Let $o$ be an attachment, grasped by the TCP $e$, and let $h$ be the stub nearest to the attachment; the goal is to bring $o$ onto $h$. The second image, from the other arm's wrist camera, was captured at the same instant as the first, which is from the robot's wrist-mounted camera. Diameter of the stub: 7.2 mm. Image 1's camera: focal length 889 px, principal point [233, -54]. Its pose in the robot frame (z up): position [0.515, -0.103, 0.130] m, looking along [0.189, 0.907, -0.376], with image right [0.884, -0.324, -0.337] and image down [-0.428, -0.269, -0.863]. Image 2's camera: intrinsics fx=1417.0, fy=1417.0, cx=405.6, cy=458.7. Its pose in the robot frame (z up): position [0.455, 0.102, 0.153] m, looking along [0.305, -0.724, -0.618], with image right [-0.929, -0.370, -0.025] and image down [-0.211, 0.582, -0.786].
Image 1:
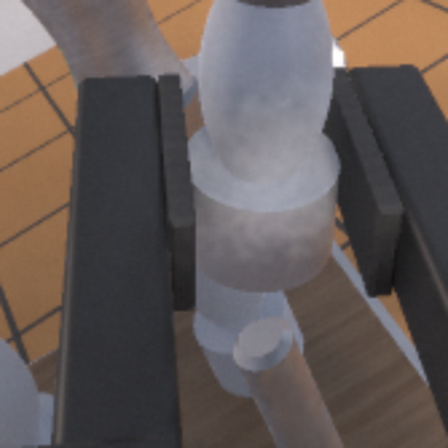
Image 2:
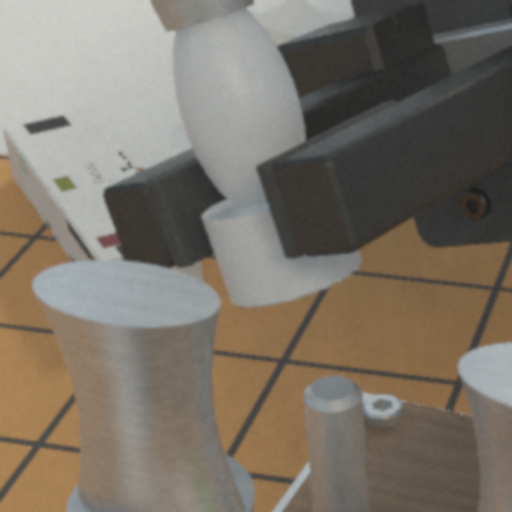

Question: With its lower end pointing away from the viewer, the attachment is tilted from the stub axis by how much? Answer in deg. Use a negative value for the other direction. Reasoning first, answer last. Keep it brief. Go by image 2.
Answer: If it were straight, the attachment would be seen about 59° from end-on
It's seen about 76° from end-on
Its upper end leans 76 - 59 = 17° away from the viewer, so its lower end points toward the viewer
So: -17
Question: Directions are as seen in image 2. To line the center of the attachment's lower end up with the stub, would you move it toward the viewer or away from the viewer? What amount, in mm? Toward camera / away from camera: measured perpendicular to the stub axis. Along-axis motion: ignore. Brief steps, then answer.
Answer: Image 2: lower end at [297, 281], stub at [332, 387]
Image 1: lower end at [257, 237], stub at [259, 337]
Let g be the gap along the axis, d the offset away from image 2's camera, and s the offset to the right in image 2
s ≈ -3.2 mm
In image 2 it looks 12.7 mm out along the axis: 0.82 g + 0.58 d + 0.01 s = 12.7
In image 1 it looks 8.8 mm out along the axis: 0.71 g - 0.61 d - 0.34 s = 8.8
Solving: g = 13.4 mm, d = 3.0 mm
So: 3.0 mm toward
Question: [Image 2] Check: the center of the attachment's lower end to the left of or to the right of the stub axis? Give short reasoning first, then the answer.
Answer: Lower end at [297, 281], stub at [332, 387]
Gap along the axis ≈ 13.4 mm
Pushed straight on, it lands at [305, 375]
Its miss has a component of 26.4 px to the left
Scale that way ≈ 8.19 px/mm
Offset = 26.4 / 8.19 = 3.2 mm
So: Left
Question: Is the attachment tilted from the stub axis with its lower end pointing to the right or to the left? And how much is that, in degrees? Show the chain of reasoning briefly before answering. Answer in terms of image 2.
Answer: Lower end at [297, 281]
30 mm back along its center line: [212, 25]
If it were straight, that would be at [276, 32]
The difference has a component of 65.2 px to the left
At about 9.41 px/mm, that's 65.2 / 9.41 = 6.9 mm
Its upper end leans asin(6.9 / 30) = 13° that way, so its lower end points to the right
So: 13 degrees right
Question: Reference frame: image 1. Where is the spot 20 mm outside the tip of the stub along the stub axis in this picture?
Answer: [197, 204]
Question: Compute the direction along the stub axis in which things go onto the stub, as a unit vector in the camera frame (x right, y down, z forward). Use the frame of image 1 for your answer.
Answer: [0.34, 0.86, 0.38]
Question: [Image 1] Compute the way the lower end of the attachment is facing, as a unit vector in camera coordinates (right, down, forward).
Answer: [-0.03, 0.91, 0.42]
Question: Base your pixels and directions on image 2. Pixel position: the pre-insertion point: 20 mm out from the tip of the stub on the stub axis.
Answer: [322, 243]
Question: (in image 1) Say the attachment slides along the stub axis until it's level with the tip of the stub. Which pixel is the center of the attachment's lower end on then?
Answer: [296, 325]
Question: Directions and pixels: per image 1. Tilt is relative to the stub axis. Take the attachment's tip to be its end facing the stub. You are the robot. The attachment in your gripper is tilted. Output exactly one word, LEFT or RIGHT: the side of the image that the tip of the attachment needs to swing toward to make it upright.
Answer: RIGHT
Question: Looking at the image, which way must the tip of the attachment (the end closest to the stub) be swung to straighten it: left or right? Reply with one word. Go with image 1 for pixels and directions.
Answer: right
